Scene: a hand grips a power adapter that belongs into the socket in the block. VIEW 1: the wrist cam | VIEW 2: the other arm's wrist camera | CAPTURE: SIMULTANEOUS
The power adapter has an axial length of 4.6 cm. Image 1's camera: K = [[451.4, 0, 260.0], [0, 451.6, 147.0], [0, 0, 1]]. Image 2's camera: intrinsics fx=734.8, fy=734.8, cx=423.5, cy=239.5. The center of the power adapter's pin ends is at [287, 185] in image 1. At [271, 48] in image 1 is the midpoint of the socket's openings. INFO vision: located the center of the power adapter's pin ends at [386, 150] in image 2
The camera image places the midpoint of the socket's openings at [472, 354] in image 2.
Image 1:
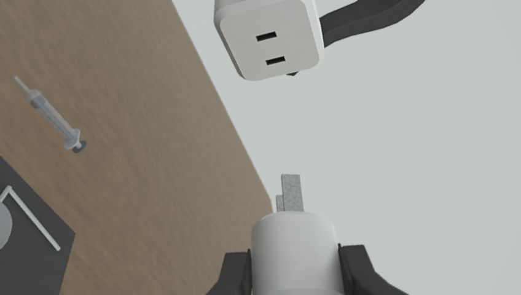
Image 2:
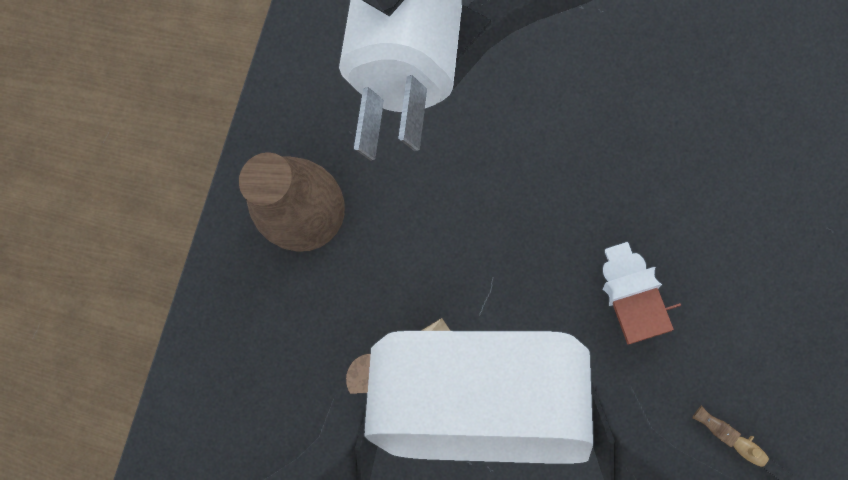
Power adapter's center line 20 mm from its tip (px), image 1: [292, 235]
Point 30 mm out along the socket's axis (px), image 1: [274, 109]
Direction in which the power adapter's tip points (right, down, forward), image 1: [-0.04, -0.77, 0.64]
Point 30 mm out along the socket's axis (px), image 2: [475, 215]
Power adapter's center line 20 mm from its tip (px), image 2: [396, 75]
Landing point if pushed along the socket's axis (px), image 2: [369, 356]
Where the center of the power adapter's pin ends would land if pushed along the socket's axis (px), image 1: [280, 86]
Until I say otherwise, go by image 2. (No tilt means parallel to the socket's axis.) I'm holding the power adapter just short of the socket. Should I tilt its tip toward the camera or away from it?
Toward the camera.
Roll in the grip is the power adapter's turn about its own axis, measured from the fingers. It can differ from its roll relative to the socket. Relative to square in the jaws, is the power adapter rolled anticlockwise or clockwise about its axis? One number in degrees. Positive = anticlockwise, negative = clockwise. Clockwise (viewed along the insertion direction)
-11.8
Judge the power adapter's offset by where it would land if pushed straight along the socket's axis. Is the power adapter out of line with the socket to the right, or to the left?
left
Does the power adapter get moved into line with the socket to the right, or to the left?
right
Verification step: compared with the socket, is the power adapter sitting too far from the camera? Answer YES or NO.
YES
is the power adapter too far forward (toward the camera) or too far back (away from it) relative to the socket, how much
too far back, 5.8 mm
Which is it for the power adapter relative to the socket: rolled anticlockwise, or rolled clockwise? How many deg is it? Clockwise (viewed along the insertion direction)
Clockwise, 23.8 degrees
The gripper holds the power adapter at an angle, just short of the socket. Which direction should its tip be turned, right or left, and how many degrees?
Right, 3.3 degrees
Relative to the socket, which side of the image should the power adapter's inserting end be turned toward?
Right
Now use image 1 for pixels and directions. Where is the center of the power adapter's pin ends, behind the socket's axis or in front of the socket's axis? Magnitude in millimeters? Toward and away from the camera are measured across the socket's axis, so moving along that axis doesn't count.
Behind, 21.0 mm
